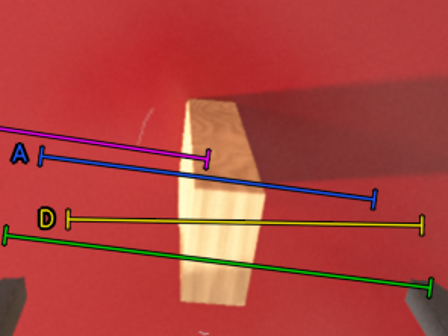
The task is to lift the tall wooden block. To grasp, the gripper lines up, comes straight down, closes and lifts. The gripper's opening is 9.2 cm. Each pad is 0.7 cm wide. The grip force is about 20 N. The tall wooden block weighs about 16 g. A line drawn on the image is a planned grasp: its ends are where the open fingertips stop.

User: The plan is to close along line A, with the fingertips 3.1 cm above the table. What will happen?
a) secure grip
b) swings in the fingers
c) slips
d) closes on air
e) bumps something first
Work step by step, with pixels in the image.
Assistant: Open fingertips: (41, 156) and (374, 199)
Way in: clear.
The fingers overlap it by 3.1 cm from their tips.
Width at the pads: 1.4 cm
Once gripped, the pads press on it head-on.
Weight: about 16 g
Center of mass: (211, 187), 0.2 cm horizontally from the middle of where it's gripped
The pads can hold that.
Answer: a
